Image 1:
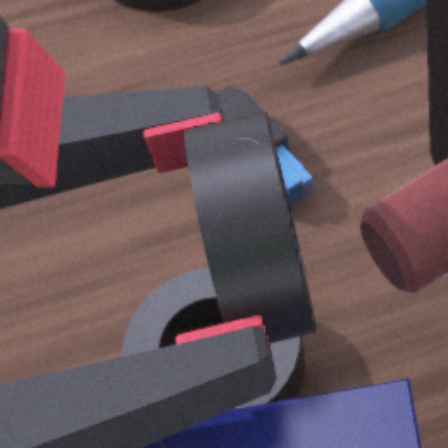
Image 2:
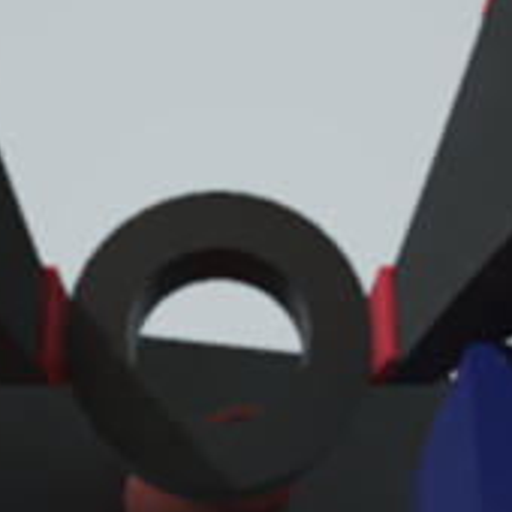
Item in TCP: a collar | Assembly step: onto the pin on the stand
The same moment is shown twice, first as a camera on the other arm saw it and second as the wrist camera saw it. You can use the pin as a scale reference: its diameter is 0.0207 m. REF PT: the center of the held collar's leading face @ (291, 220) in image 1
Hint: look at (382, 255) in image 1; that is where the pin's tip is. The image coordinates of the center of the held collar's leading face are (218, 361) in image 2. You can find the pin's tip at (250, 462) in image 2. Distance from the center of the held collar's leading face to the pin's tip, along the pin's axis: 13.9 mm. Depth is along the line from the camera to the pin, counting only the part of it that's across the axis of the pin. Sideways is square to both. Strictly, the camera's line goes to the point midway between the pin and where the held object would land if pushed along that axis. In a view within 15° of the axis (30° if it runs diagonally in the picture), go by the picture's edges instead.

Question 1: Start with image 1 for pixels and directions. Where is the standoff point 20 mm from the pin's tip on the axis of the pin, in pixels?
(301, 306)

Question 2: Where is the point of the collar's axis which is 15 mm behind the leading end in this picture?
(218, 238)

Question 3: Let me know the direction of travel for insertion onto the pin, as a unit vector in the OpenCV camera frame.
[0.79, -0.47, 0.39]

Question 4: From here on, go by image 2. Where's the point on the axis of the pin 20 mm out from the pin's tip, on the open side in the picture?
(300, 437)

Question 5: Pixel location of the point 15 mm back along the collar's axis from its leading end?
(218, 335)

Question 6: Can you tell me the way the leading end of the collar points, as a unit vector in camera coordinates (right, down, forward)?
[-0.02, 0.30, 0.95]

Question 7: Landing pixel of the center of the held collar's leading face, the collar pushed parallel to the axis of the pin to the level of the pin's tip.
(189, 383)

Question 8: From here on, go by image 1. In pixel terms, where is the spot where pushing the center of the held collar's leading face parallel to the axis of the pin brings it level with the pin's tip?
(349, 186)

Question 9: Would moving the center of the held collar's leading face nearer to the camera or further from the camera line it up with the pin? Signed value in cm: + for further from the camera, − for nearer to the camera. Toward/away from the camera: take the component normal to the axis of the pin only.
+0.6

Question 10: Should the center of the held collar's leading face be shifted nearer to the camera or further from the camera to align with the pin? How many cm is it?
Further, 0.6 cm

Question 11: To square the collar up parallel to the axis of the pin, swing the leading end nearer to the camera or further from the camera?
Further

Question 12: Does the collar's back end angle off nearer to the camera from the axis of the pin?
No

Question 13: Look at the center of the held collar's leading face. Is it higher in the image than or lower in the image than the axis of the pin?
Higher

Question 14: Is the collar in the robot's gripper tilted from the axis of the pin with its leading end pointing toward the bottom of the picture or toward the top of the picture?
Down
